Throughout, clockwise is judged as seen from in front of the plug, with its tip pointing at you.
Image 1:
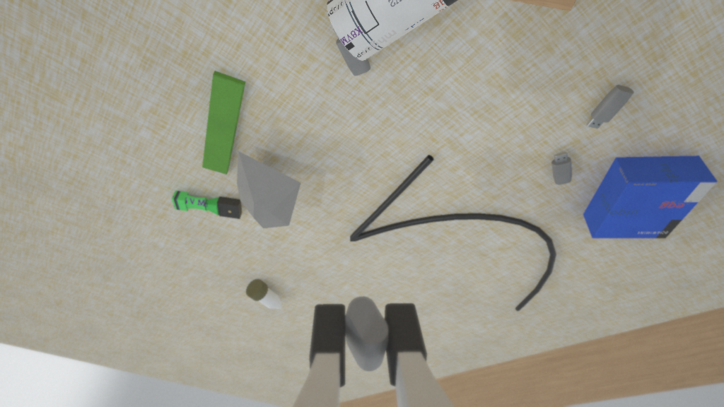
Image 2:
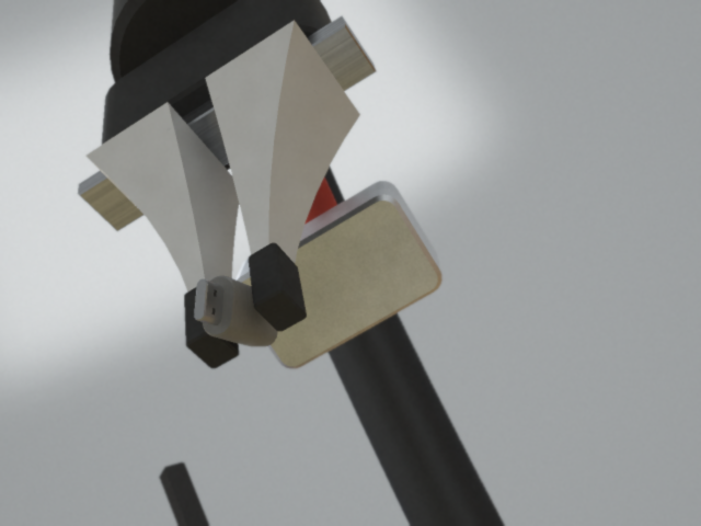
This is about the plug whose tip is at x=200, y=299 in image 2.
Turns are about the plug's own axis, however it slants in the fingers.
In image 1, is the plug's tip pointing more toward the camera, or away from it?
Away
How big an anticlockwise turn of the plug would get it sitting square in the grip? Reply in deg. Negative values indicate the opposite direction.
28
